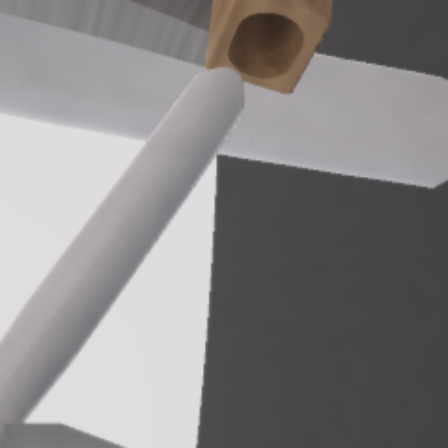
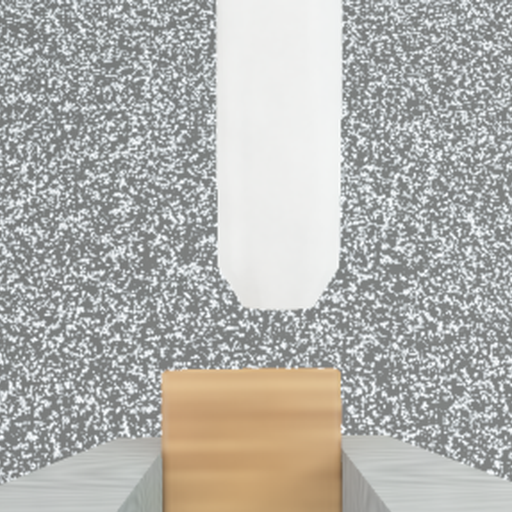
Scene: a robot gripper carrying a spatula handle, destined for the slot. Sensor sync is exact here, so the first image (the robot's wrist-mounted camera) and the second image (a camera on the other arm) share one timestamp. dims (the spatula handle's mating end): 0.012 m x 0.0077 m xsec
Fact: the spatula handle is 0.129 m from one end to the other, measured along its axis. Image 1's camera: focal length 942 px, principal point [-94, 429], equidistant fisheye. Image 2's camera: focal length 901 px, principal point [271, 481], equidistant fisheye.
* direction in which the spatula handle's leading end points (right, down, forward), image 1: [0.59, -0.78, 0.22]
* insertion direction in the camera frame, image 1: [0.26, -0.93, 0.27]
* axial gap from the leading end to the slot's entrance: 7 mm
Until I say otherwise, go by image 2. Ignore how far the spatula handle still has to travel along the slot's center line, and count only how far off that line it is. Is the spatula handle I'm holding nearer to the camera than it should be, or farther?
It's nearer than it should be.
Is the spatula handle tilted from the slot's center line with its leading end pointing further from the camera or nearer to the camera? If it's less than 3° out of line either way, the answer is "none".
further
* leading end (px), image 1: [226, 86]
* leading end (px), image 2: [278, 305]
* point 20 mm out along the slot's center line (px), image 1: [254, 163]
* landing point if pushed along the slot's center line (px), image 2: [279, 370]
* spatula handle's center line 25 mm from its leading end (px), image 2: [279, 55]
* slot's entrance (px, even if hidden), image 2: [251, 375]
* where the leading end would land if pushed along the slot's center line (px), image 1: [230, 50]
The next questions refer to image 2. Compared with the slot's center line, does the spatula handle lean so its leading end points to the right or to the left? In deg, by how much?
left, 1°
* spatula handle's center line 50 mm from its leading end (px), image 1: [21, 371]
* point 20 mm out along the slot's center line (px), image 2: [249, 192]
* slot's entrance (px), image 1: [265, 46]
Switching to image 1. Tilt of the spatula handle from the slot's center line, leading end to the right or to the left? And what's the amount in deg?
right, 20°
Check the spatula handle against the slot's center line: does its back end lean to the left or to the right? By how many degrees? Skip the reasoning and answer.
left, 20°
